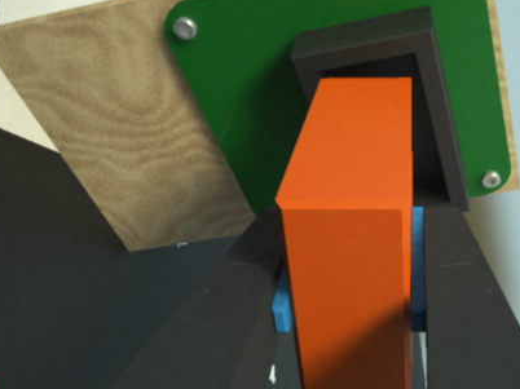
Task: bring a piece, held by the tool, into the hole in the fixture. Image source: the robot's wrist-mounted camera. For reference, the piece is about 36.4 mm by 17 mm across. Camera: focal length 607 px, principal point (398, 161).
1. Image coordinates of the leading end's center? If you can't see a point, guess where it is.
(370, 160)

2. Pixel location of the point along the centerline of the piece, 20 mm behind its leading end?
(362, 214)

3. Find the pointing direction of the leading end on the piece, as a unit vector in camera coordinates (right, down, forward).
[0.02, -0.48, 0.88]

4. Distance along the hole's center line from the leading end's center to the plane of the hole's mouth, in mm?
9 mm

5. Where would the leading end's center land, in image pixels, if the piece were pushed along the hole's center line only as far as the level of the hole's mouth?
(372, 135)

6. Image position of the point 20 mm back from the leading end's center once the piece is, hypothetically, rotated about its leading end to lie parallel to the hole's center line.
(364, 229)

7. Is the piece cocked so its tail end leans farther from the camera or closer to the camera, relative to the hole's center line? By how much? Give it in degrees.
9° closer

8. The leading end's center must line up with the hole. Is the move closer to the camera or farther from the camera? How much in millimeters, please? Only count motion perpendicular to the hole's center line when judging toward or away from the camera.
2 mm farther

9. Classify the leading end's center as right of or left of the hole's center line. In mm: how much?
4 mm left

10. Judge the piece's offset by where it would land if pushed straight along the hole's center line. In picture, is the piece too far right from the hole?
No

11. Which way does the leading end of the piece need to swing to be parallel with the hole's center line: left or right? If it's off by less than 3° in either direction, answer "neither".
neither

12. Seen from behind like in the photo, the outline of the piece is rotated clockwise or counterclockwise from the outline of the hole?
clockwise

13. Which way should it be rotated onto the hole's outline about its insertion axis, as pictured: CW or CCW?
CCW
